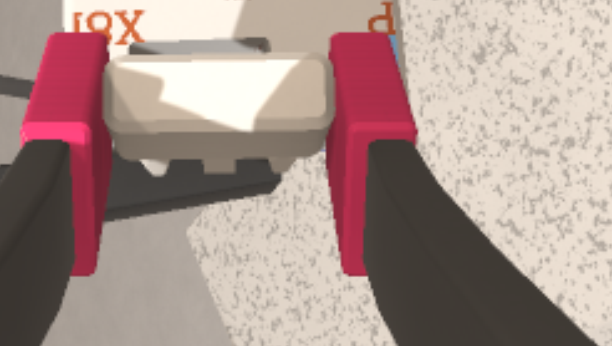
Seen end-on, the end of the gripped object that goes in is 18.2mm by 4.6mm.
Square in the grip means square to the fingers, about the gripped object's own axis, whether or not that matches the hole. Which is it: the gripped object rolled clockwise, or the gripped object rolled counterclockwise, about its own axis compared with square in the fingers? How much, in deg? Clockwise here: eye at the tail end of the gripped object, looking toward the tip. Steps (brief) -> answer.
Across its tip, its midline runs from (150, 155) to (287, 153)
Square in the fingers, that would run from (150, 154) to (287, 154)
So it's rolled about 1° counterclockwise
Answer: Counterclockwise, 1°

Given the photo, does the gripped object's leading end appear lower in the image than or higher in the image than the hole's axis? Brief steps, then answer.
Tip at (218, 154), hole at (200, 58)
Gap along the axis ≈ 10.7 mm
Pushed straight in, it lands at (212, 169)
Its miss has a component of 111.0 px down in the image
Scale that way ≈ 7.57 px/mm
Offset = 111.0 / 7.57 = 14.7 mm
Answer: Lower

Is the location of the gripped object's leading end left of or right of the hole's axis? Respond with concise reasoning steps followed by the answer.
Tip at (218, 154), hole at (200, 58)
Gap along the axis ≈ 10.7 mm
Pushed straight in, it lands at (212, 169)
Its miss has a component of 12.6 px right
Scale that way ≈ 7.71 px/mm
Offset = 12.6 / 7.71 = 1.6 mm
Answer: Right

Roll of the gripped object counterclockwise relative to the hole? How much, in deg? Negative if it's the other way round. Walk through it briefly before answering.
Across its tip, its midline runs from (150, 155) to (287, 153)
Matched to the hole, that would run from (150, 158) to (286, 150)
So it's rolled about 2° clockwise
Answer: -2

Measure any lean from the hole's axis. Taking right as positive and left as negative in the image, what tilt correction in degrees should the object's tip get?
-4°

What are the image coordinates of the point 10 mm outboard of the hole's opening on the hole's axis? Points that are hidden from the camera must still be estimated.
(205, 38)

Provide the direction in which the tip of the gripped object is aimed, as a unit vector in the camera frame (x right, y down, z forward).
[0.00, 0.29, 0.96]

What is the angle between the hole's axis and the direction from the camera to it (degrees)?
15°

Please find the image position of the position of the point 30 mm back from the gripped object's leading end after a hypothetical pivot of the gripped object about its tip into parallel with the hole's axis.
(241, 99)

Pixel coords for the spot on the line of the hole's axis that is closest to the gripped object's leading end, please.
(205, 36)

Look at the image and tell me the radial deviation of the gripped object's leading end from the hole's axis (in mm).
14.7 mm
